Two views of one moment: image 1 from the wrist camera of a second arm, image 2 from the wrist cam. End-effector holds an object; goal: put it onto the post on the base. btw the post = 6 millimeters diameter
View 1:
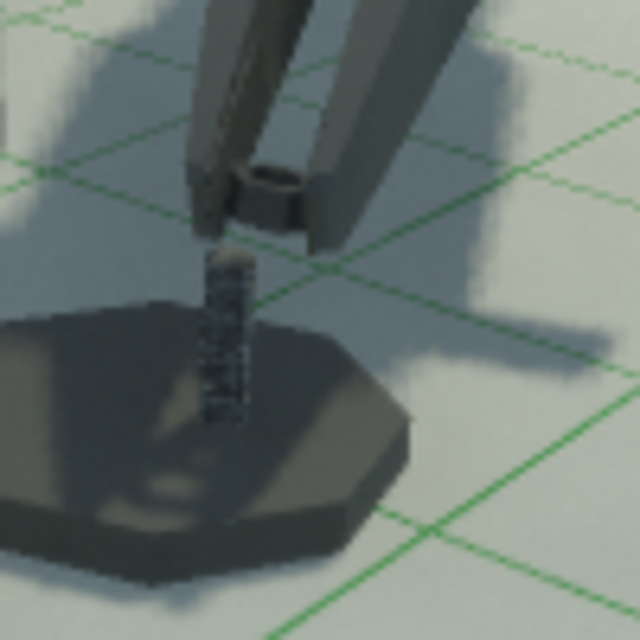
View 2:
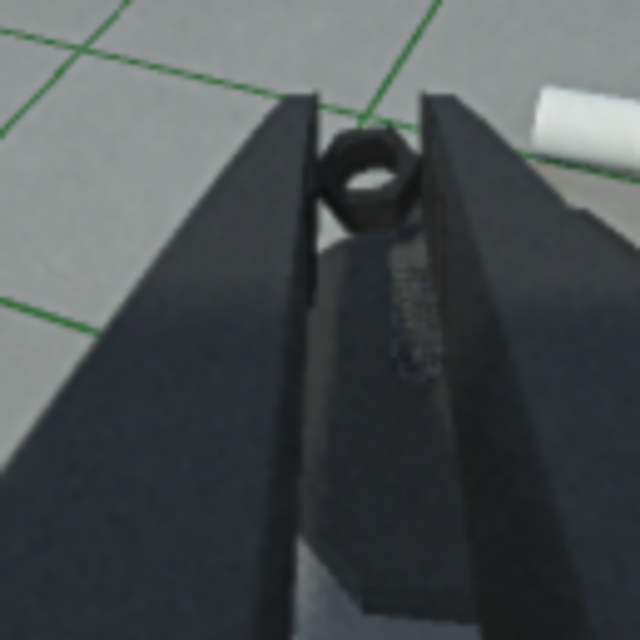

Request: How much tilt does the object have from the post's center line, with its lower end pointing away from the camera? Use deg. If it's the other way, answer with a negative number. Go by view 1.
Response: -5.4

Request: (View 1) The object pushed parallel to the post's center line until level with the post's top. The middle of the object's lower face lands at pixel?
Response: [265, 266]

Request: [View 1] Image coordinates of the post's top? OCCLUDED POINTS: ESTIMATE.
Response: [231, 255]

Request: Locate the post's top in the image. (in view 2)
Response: [417, 243]

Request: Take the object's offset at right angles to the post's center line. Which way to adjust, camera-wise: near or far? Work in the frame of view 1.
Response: Far.

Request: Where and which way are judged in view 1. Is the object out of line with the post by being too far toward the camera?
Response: Yes

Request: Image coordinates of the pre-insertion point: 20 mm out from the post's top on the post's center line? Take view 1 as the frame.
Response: [239, 91]

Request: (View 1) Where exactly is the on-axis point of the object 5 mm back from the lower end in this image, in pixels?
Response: [276, 177]

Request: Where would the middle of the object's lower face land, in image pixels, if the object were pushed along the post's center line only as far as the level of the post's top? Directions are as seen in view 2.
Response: [375, 234]

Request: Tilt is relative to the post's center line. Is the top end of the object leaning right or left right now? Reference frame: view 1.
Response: Right

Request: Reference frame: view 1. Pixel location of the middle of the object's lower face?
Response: [267, 219]

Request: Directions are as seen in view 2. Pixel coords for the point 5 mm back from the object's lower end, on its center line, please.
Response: [365, 164]

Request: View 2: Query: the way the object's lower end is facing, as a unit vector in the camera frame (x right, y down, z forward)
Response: [0.17, 0.67, 0.73]

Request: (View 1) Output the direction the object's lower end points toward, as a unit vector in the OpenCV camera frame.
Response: [-0.20, 0.96, 0.21]

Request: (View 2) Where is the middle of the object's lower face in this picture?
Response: [373, 195]

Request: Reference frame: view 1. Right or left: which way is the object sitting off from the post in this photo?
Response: right

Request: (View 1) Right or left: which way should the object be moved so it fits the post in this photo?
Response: left

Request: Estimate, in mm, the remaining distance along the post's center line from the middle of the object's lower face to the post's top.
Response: 5.7 mm
